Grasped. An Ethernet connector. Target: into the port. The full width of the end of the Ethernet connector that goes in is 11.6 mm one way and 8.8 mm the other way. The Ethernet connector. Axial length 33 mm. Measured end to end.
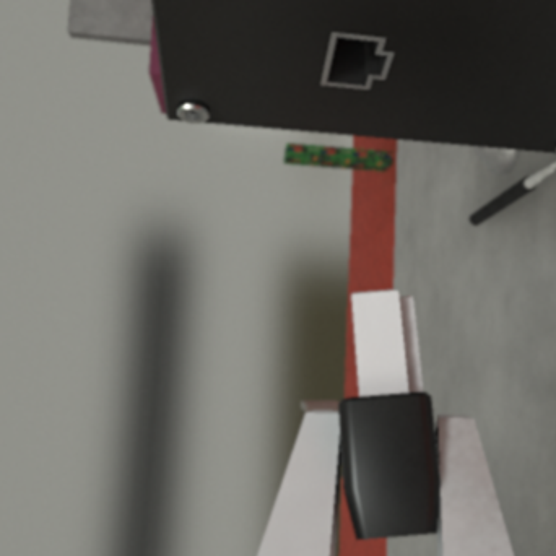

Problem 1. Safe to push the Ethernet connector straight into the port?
Not yet. Tilt the Ethernet connector's rear end 3 deg to the left, pivoting on its tip. Twist it 12 deg clockwise, as seen from its rear end. Shift the Ethernet connector 3.0 mm to the left and 1.2 mm further from the camera. Then push it straight in.
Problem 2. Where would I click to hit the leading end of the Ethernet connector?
(375,303)
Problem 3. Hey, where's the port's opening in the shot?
(351,62)
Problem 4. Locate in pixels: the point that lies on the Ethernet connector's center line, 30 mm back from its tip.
(394,515)
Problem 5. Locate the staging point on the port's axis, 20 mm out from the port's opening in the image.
(353,161)
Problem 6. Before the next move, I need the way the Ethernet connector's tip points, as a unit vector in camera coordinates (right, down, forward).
[-0.08, -0.93, 0.35]
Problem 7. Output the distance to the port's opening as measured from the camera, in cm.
12.6 cm
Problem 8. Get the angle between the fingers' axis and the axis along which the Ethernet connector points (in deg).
21 deg
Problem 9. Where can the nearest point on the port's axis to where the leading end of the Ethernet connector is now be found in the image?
(355,306)
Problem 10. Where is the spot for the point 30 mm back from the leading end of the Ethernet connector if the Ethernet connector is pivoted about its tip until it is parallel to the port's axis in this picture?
(381,516)
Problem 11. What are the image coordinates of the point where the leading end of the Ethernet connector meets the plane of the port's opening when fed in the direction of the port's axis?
(368,57)
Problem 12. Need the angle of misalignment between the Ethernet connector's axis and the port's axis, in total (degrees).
3 deg
